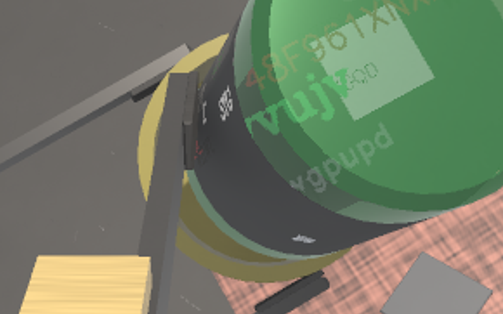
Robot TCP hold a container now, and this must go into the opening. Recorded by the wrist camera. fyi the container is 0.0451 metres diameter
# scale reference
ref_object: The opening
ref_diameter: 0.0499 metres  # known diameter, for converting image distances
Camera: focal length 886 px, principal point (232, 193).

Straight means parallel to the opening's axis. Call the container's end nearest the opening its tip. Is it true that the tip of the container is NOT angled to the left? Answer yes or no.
no
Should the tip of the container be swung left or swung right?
It should be swung right.
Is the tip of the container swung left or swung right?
It's swung left.
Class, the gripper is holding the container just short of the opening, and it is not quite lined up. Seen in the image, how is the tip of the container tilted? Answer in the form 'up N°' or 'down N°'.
down 8°
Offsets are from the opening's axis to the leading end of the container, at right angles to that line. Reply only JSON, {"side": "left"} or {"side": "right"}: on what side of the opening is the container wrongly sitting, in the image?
{"side": "right"}
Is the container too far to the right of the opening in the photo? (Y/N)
Y
